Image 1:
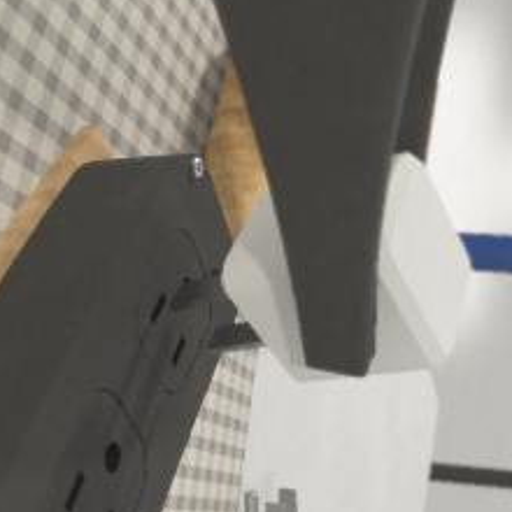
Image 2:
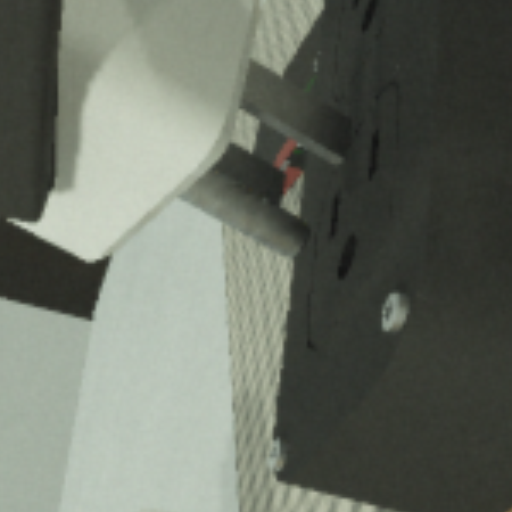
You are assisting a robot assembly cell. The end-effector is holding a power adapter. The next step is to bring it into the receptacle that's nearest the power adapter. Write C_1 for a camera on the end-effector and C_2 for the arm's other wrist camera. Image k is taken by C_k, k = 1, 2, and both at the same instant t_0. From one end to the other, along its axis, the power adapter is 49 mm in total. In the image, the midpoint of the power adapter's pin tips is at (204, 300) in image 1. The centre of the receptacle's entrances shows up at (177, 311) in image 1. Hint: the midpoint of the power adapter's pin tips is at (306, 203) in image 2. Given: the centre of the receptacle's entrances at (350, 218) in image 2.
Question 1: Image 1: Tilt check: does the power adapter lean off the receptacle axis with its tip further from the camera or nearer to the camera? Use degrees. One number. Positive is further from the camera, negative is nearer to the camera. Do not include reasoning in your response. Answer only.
15

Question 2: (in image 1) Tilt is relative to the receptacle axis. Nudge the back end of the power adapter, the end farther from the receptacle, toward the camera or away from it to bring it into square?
Away from it

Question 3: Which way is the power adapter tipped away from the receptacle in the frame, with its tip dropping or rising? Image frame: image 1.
dropping

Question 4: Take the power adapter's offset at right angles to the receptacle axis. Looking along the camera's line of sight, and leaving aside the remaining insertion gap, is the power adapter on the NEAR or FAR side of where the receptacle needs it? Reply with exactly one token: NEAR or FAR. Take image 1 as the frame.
NEAR

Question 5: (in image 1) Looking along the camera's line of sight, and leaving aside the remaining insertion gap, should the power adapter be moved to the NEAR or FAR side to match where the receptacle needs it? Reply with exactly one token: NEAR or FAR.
FAR

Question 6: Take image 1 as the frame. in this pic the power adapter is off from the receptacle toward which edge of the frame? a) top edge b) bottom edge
a

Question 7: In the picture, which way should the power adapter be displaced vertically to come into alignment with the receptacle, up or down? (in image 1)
Down
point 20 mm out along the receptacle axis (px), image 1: (270, 314)
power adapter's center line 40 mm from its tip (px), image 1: (384, 266)
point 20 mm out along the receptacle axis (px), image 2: (192, 176)
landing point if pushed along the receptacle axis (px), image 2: (356, 216)
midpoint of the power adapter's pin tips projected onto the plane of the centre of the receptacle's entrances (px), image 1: (176, 300)

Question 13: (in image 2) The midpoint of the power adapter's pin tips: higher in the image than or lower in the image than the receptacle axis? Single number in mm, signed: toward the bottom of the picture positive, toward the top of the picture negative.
-0.4
